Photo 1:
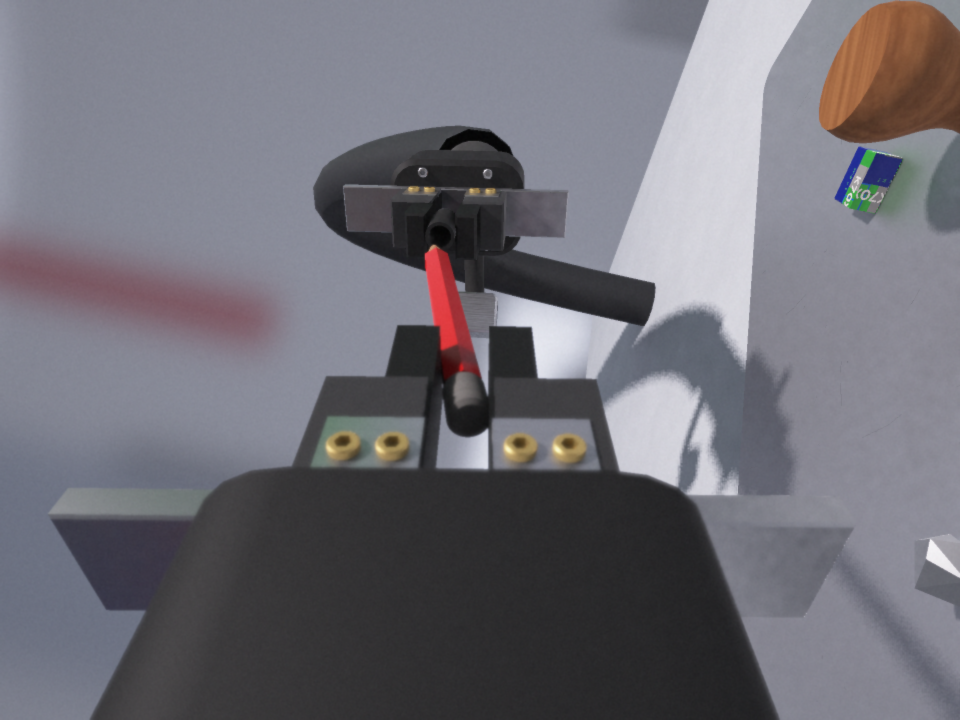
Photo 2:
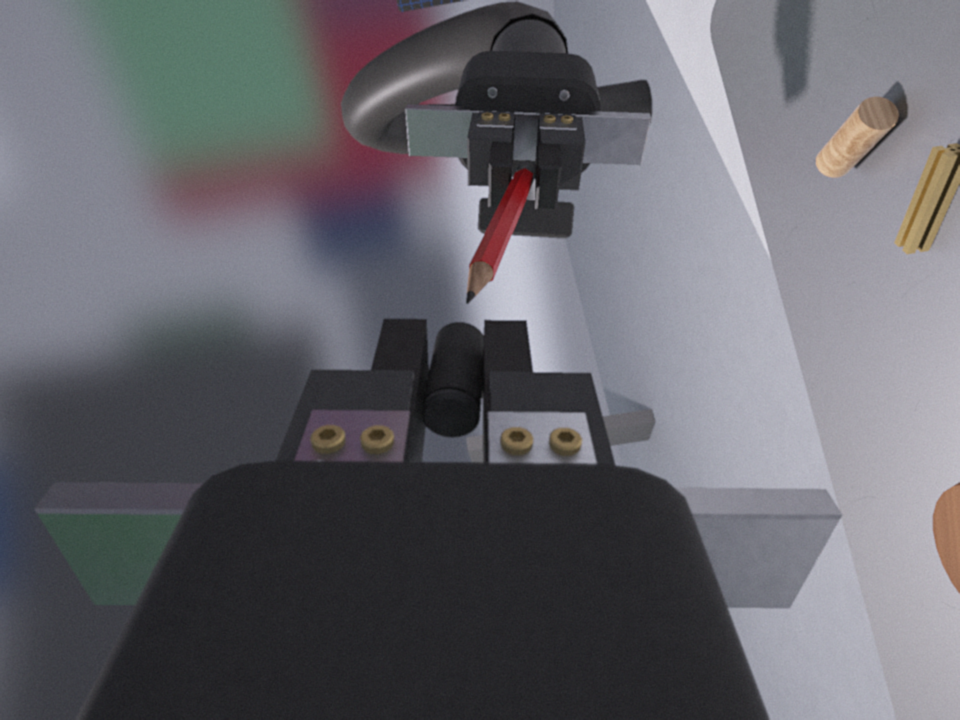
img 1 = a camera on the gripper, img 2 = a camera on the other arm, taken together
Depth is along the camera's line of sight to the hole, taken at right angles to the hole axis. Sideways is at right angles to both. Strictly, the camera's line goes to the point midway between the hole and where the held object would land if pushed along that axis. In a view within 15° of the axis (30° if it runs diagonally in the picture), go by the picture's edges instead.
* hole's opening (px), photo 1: (439, 236)
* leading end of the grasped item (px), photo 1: (433, 245)
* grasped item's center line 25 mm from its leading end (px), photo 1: (437, 264)
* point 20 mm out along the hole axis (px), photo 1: (435, 249)
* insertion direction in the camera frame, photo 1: [0.02, -0.44, 0.90]
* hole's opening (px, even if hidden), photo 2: (460, 343)
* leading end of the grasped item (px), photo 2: (467, 302)
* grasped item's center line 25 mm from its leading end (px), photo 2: (484, 265)
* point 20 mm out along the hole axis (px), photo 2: (465, 303)
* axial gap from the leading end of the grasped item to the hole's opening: 26.6 mm
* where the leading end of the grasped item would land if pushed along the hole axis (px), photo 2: (460, 354)
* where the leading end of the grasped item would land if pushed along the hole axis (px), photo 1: (439, 228)
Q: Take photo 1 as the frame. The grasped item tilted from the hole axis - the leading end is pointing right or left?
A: left
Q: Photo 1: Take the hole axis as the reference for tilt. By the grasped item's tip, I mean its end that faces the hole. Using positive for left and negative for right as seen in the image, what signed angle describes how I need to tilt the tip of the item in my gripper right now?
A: -8°
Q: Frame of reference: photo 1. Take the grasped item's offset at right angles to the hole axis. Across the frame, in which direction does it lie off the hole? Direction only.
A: left
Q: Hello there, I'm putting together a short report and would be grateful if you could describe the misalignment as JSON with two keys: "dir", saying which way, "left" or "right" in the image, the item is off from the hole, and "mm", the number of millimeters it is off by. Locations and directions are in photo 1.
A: {"dir": "left", "mm": 1.3}
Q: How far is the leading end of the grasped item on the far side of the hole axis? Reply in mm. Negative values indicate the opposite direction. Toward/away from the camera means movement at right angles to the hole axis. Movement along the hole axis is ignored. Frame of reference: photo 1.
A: -3.3
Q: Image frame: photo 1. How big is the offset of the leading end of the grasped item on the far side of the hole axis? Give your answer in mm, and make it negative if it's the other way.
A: -3.3
